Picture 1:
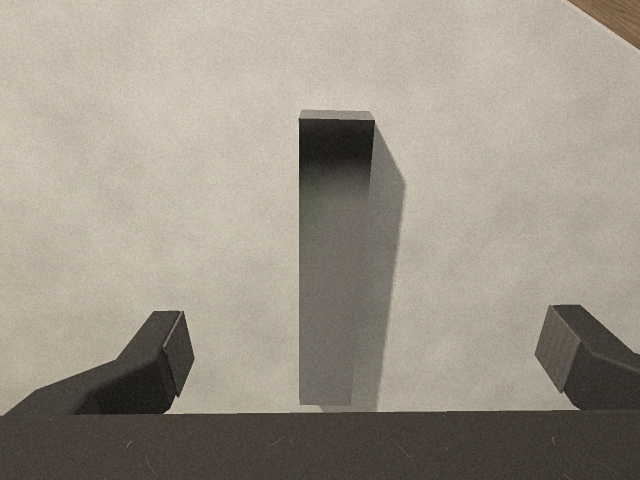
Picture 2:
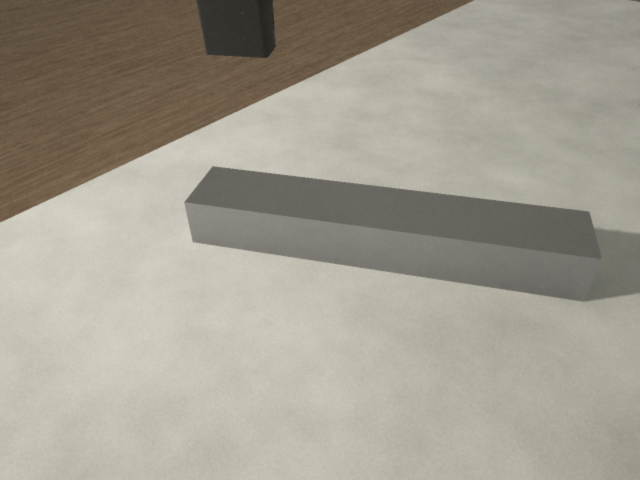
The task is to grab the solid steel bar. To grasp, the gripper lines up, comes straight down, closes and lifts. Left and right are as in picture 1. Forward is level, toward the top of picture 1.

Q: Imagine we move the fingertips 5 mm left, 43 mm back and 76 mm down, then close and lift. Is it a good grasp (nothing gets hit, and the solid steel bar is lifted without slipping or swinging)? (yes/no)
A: no

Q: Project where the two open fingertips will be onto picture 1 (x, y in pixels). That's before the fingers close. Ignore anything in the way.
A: [236, 301] and [437, 298]

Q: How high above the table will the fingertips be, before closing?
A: 32 mm

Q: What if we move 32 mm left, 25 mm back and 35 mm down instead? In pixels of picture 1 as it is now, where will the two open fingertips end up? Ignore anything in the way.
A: [148, 325] and [404, 321]

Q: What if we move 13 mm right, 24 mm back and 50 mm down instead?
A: [260, 302] and [499, 298]

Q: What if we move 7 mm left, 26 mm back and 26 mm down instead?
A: [201, 341] and [470, 338]

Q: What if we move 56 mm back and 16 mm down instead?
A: [223, 416] and [484, 414]
